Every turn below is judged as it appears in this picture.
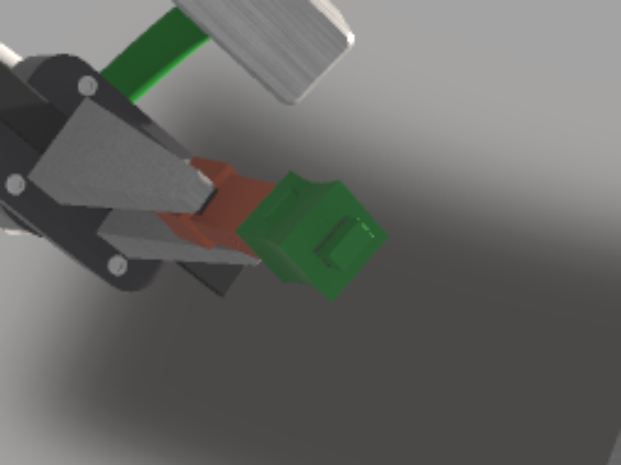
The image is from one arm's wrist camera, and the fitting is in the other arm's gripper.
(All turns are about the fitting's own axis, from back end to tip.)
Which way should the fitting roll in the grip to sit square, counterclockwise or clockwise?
counterclockwise
